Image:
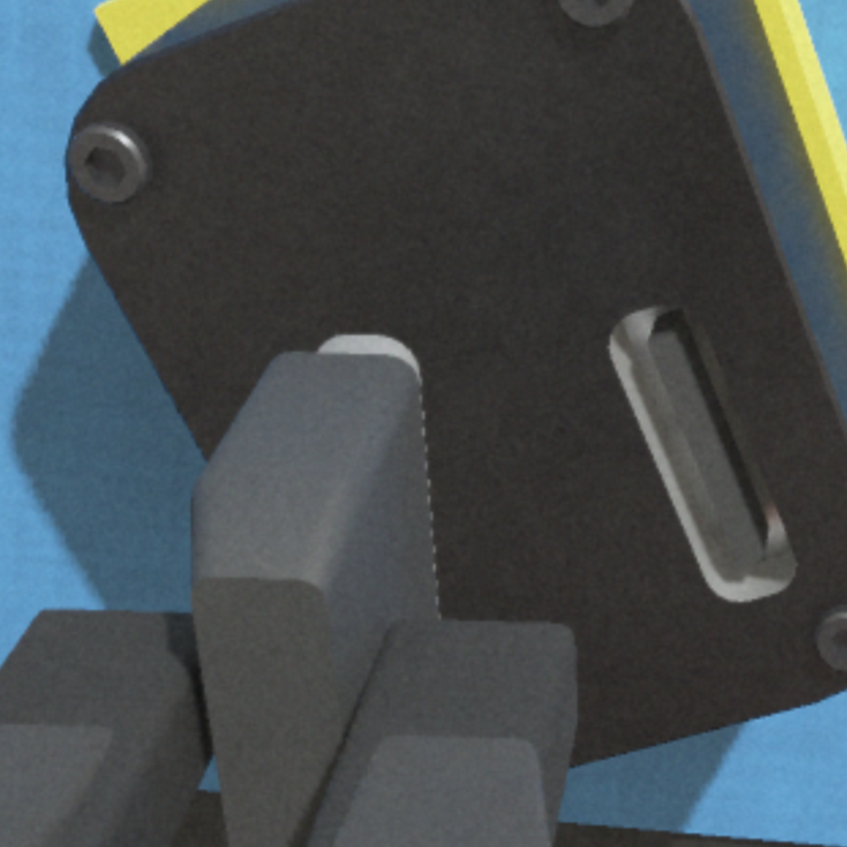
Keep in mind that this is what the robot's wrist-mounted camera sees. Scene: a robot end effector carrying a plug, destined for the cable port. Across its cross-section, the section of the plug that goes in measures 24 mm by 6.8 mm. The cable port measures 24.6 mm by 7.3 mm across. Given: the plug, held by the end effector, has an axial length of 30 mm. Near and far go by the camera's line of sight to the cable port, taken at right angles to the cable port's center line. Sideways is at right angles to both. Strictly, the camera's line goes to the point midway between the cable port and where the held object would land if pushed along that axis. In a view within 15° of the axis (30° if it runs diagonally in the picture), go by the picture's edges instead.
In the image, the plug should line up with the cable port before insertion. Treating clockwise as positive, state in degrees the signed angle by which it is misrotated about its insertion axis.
+21°
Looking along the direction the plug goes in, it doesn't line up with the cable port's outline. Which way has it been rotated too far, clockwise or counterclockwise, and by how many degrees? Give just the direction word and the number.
clockwise 21
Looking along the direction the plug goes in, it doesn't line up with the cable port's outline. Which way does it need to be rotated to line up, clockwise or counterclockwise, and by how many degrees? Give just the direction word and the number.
counterclockwise 21
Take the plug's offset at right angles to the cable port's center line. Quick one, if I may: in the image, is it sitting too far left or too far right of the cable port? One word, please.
left
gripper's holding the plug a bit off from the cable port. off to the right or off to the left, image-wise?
to the left
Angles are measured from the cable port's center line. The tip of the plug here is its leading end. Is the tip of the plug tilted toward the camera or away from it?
away
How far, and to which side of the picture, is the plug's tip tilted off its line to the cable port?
3° to the left
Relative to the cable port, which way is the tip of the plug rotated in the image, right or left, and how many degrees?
Left, 3 degrees
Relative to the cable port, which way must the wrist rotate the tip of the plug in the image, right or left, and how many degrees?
Right, 3 degrees
